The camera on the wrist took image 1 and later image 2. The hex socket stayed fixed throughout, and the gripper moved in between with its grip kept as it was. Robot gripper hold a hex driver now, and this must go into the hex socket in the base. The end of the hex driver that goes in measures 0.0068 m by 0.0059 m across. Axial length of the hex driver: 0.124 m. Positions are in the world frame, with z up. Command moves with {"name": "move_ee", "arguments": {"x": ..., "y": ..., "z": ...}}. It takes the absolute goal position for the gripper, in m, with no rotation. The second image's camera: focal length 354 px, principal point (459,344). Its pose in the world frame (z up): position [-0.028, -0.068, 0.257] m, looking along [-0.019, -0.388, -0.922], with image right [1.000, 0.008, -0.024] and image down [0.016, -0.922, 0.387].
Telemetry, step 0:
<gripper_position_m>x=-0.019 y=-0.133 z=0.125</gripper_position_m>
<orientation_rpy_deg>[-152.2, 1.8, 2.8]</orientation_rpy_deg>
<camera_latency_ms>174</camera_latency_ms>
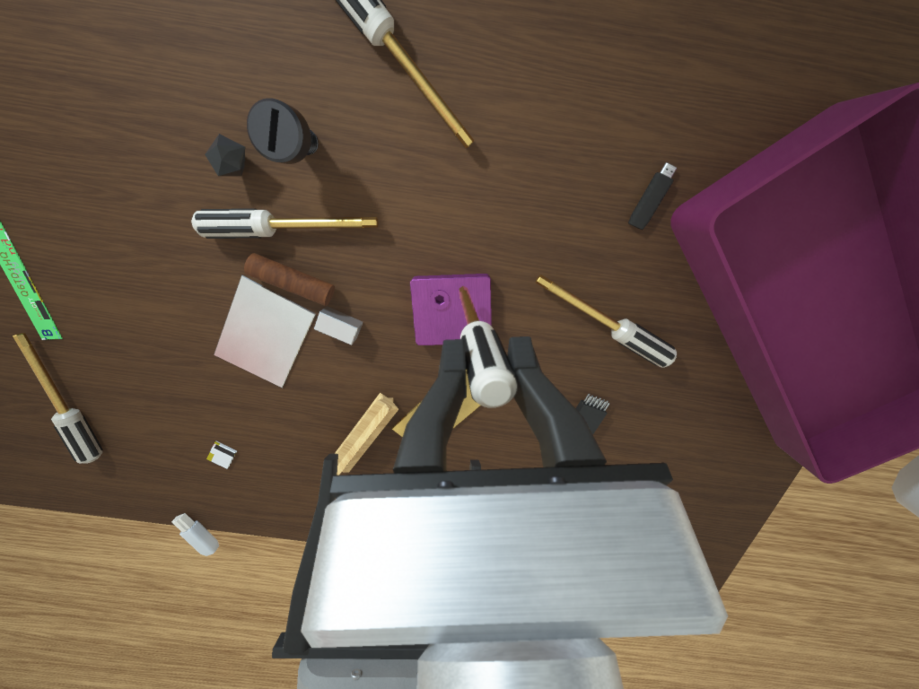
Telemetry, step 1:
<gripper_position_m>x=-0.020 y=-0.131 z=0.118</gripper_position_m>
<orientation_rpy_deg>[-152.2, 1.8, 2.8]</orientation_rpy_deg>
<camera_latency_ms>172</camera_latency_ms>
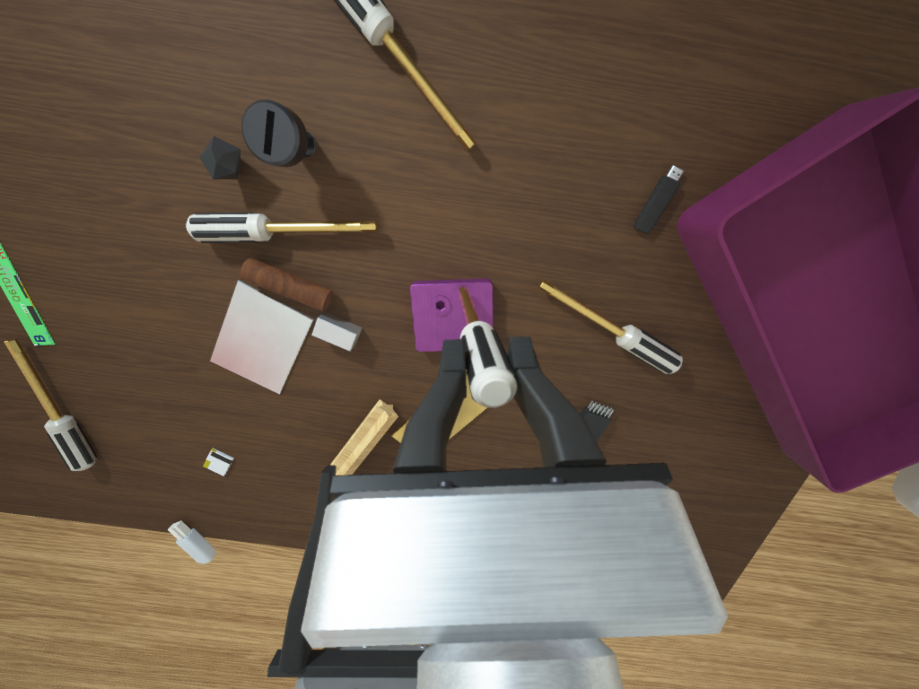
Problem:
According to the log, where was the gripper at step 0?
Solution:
x=-0.019 y=-0.133 z=0.125

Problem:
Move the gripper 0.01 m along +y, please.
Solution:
{"name": "move_ee", "arguments": {"x": -0.020, "y": -0.121, "z": 0.118}}
